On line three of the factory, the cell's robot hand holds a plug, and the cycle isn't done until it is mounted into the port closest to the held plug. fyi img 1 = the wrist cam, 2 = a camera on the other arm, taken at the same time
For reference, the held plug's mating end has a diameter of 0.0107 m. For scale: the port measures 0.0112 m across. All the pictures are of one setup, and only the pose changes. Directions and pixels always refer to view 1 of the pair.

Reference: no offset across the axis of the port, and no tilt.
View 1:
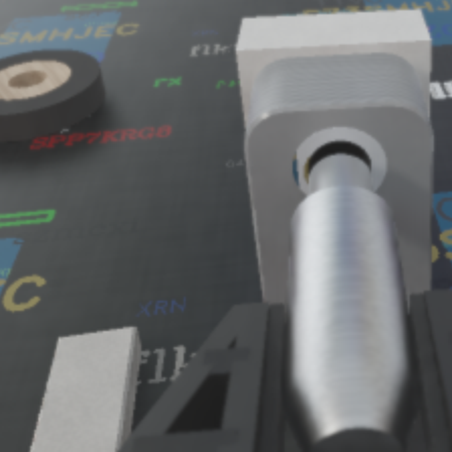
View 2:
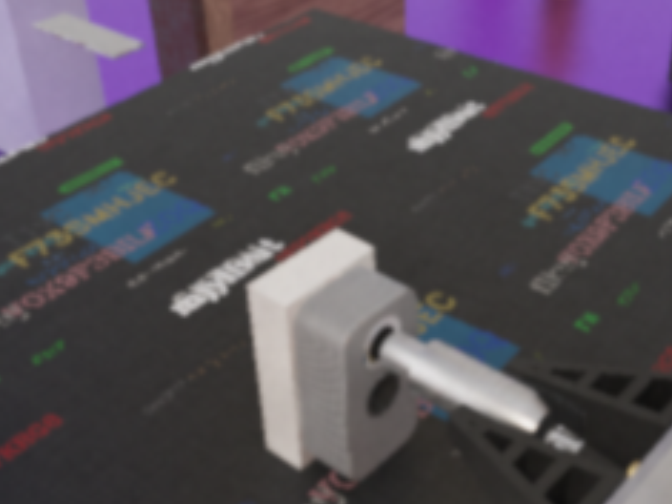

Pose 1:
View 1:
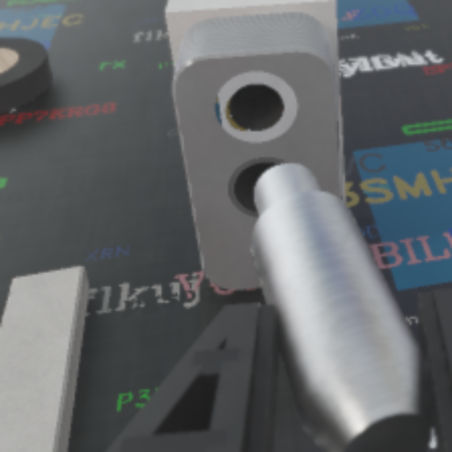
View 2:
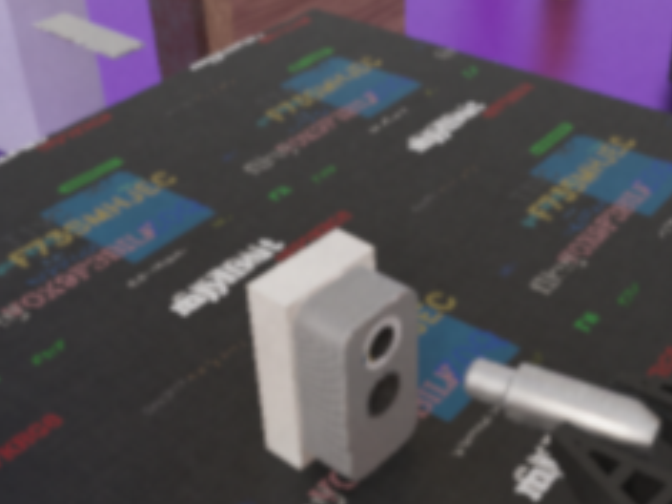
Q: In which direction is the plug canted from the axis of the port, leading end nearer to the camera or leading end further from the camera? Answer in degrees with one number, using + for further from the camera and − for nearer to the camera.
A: +2

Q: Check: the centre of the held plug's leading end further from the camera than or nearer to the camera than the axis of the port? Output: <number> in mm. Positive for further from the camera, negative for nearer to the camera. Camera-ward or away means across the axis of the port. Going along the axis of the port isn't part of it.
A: -0.6

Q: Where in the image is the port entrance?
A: (256, 107)

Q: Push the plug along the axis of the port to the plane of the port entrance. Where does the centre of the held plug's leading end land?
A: (279, 104)

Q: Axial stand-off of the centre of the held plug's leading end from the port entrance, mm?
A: 27.9 mm

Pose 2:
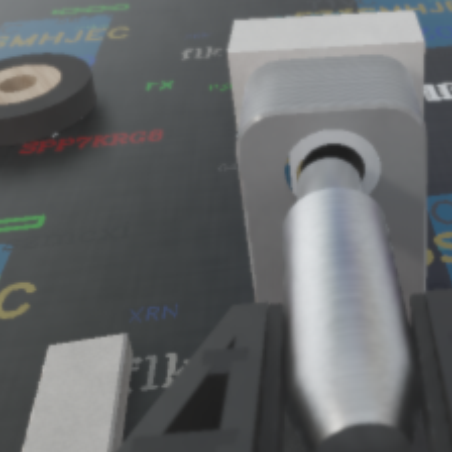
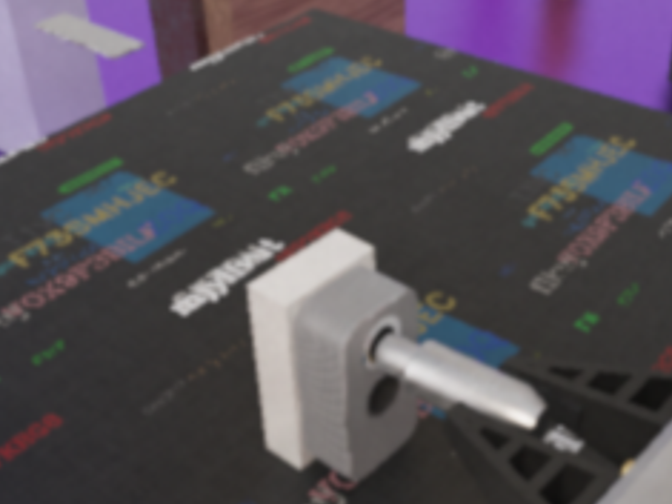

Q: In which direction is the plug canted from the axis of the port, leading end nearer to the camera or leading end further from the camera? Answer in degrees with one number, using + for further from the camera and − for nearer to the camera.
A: +1

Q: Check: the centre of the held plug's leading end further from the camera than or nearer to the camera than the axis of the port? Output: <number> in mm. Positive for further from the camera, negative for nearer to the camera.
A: +1.1

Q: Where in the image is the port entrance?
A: (332, 170)

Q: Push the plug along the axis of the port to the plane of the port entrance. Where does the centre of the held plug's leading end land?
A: (328, 176)

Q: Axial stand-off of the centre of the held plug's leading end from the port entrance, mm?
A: 1.0 mm

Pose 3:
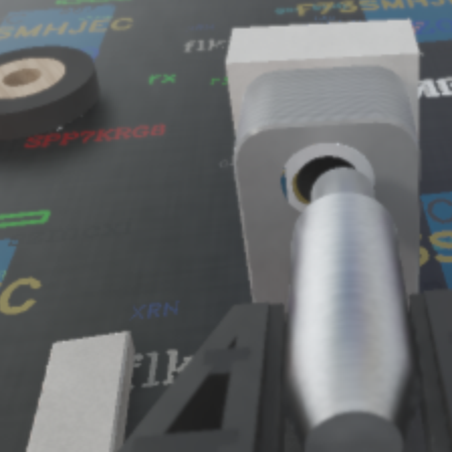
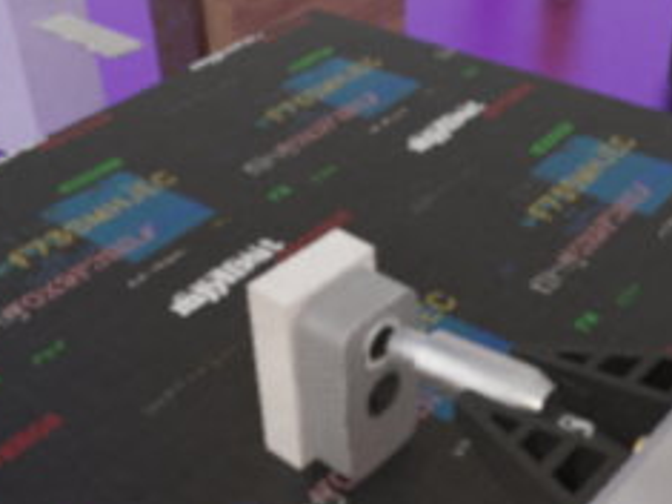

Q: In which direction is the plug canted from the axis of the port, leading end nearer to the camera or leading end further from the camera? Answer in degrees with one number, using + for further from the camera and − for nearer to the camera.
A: +7

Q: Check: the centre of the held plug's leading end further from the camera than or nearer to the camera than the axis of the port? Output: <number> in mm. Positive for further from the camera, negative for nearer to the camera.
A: -0.2

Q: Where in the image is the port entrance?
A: (327, 181)

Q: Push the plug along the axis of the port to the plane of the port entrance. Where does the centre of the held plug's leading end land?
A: (342, 179)

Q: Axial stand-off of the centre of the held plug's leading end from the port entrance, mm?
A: 2.9 mm
